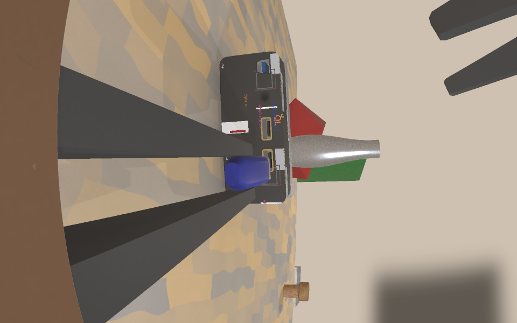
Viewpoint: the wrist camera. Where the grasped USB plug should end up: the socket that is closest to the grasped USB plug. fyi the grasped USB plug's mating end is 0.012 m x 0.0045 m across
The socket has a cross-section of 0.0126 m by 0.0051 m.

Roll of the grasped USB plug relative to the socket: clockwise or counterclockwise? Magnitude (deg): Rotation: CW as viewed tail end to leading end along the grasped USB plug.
counterclockwise, 2 degrees

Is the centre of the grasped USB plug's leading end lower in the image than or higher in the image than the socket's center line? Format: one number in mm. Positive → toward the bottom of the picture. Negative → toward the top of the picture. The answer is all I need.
3.7

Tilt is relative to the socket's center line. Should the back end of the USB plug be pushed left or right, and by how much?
Right, 2°

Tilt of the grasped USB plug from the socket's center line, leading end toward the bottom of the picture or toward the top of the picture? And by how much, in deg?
down, 4 degrees

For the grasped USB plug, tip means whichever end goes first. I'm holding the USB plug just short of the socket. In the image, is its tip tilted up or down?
Down

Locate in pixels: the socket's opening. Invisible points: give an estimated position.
(267, 160)

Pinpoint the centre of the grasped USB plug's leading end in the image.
(266, 169)

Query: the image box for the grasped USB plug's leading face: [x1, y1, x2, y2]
[261, 158, 270, 179]

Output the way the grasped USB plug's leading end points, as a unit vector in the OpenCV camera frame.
[0.27, 0.00, 0.96]

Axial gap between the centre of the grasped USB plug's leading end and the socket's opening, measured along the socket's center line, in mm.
Hard to tell from nearly end-on: probably 1 to 20 mm. A side view would settle it.

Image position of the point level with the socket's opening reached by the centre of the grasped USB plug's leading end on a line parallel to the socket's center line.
(270, 166)

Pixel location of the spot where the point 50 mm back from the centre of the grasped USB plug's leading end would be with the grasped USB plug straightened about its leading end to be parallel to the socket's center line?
(240, 182)
